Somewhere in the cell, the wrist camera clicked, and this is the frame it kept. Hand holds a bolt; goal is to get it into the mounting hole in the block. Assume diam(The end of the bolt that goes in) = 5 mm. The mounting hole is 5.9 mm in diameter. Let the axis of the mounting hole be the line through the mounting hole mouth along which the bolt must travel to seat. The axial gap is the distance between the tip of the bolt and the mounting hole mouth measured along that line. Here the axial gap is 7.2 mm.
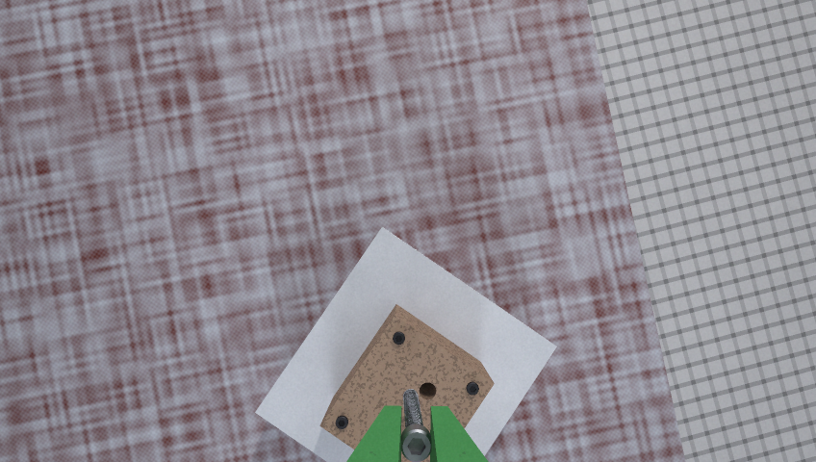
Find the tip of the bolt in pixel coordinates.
x=410, y=396
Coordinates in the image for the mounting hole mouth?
x=427, y=391
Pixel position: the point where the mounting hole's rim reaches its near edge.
x=426, y=382
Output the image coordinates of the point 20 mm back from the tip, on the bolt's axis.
x=413, y=418
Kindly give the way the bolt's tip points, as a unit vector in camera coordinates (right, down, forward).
[-0.04, 0.06, 1.00]
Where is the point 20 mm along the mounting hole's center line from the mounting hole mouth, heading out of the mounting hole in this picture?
x=431, y=413
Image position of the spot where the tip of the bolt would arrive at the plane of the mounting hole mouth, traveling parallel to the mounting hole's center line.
x=410, y=388
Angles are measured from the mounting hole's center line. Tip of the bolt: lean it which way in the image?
Right
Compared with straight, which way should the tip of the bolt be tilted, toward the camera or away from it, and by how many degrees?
Toward the camera, 2°
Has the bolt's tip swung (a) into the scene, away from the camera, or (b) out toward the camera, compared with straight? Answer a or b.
a
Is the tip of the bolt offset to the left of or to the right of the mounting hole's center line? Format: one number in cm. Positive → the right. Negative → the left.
-0.58
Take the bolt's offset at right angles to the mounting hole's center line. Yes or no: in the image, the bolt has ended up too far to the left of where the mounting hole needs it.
Yes
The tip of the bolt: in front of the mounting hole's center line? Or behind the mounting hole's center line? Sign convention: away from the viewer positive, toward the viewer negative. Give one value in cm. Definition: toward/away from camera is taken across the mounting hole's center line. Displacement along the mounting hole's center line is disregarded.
-0.14
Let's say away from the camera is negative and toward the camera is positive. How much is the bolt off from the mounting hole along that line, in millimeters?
+1.4 mm
